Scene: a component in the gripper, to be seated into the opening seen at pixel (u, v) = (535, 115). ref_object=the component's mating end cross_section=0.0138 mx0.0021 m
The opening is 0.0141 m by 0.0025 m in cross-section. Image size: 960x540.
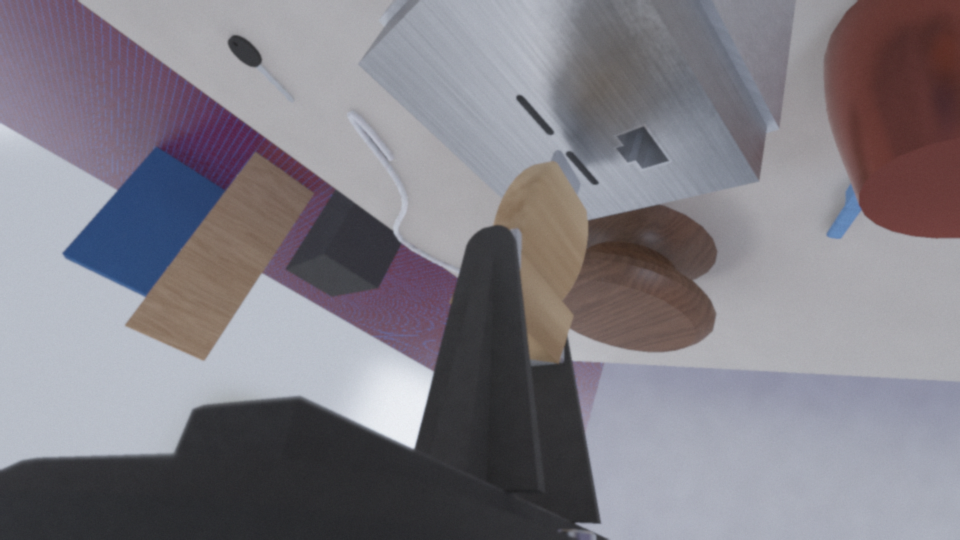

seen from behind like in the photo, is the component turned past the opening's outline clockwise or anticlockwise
clockwise

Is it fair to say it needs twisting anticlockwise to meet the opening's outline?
Yes

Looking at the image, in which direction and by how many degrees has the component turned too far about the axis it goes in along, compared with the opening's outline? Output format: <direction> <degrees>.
clockwise 11

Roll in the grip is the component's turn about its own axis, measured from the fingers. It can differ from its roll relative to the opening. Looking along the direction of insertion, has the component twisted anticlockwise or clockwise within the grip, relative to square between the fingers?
anticlockwise

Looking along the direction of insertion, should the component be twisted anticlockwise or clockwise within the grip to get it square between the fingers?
clockwise

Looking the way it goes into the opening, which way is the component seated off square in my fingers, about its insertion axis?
Counterclockwise

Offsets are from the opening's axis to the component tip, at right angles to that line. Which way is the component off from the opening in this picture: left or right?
right

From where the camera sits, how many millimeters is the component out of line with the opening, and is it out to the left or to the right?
12.6 mm, to the right

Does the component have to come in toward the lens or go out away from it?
in

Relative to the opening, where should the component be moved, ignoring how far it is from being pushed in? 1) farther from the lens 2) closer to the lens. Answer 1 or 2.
2
